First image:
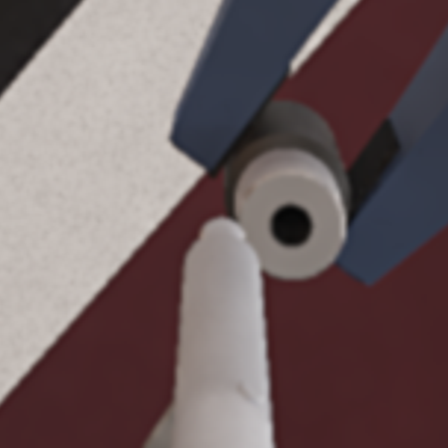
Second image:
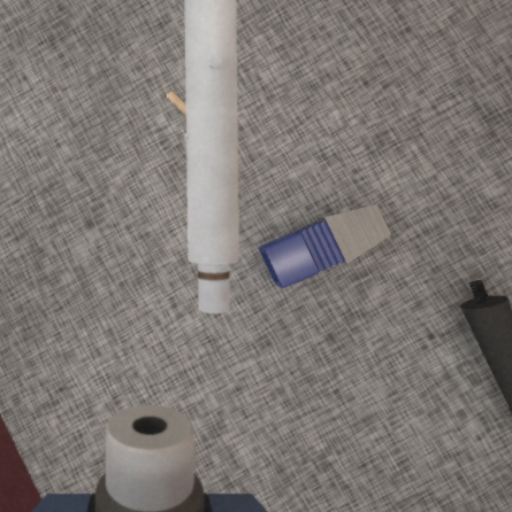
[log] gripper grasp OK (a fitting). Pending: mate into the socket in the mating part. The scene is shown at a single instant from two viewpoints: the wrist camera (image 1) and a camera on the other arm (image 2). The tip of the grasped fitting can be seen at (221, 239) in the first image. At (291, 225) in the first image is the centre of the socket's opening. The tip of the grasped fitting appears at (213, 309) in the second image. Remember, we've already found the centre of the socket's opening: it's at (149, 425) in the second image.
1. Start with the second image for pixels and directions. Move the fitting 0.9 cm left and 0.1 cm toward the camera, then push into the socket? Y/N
Yes. It's already straight, so go ahead.
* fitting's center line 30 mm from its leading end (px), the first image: (222, 397)
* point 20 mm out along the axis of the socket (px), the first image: (302, 300)
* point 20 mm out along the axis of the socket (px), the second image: (149, 289)
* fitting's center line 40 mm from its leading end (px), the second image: (210, 33)
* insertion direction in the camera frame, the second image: [0.00, 1.00, 0.04]
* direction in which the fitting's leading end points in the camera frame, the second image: [0.02, 1.00, 0.02]
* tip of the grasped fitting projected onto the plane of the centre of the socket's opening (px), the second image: (213, 422)
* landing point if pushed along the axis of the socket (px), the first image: (222, 184)
